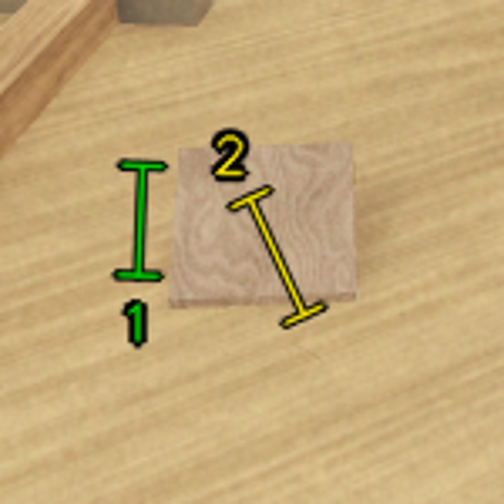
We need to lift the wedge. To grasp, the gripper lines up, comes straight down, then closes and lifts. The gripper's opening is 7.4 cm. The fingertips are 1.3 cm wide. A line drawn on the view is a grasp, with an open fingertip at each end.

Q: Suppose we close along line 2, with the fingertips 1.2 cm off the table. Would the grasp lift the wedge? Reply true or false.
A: false
